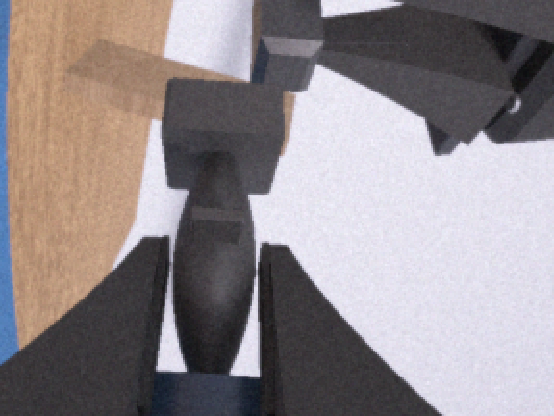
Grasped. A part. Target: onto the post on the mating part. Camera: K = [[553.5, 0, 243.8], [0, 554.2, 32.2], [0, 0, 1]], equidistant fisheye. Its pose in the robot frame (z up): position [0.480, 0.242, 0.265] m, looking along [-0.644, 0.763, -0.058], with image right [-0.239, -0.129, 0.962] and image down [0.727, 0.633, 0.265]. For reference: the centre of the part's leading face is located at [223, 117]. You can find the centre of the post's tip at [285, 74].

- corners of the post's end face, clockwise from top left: [270, 53], [310, 57], [299, 92], [261, 89]
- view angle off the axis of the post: 54°
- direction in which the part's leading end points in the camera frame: [0.03, -0.77, 0.64]
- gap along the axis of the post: 11 mm
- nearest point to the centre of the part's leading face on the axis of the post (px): [285, 127]
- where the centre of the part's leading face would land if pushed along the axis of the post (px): [226, 63]
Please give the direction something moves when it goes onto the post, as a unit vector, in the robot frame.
[-0.98, 0.00, -0.21]
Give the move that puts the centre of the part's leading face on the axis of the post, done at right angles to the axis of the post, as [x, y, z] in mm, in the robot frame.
[-2.2, 1.4, 10.2]
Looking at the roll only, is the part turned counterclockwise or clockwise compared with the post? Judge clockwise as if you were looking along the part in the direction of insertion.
counterclockwise
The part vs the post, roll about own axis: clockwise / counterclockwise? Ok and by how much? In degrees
counterclockwise, 2°
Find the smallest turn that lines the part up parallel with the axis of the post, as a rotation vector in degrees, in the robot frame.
[0, 0, 0]
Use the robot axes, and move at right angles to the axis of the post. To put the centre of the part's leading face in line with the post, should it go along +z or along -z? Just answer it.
+z
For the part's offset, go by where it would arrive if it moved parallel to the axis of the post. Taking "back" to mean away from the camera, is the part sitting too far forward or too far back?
too far forward
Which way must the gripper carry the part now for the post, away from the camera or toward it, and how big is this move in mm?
Away from the camera, 3 mm.
